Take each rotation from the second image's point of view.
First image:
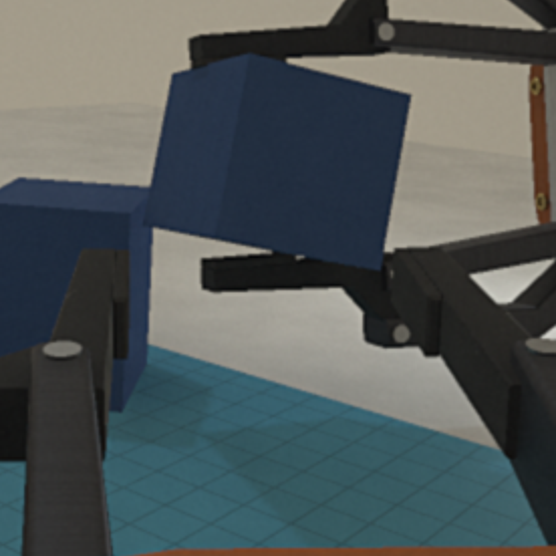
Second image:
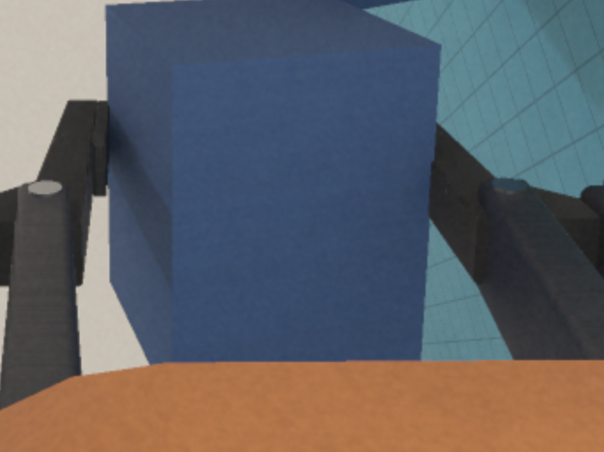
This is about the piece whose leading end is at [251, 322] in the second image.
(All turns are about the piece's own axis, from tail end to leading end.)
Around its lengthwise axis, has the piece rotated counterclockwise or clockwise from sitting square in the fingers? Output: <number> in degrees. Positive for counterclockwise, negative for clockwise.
15
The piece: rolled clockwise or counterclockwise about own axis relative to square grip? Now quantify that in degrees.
counterclockwise, 15 deg
